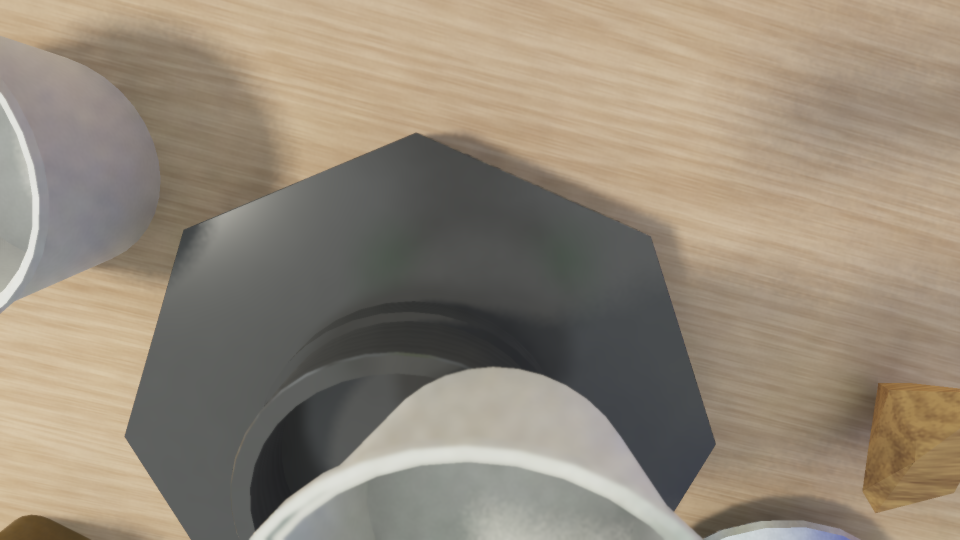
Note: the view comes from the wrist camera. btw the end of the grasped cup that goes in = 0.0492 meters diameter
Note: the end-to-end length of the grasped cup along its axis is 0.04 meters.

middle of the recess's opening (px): x=401, y=512
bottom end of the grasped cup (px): x=498, y=501
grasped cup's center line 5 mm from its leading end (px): x=496, y=518
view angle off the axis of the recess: 40 deg
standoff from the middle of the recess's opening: 5.8 mm
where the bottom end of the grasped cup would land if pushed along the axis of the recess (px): x=496, y=480
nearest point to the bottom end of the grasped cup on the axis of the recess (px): x=396, y=534

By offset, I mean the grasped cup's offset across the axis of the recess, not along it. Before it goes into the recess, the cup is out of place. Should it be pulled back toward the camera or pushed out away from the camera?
Pushed out

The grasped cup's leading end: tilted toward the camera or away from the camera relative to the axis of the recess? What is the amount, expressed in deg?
away, 7 deg

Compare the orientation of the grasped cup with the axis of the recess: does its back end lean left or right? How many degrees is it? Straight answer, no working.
left, 6 deg

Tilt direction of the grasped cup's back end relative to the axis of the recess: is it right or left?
left
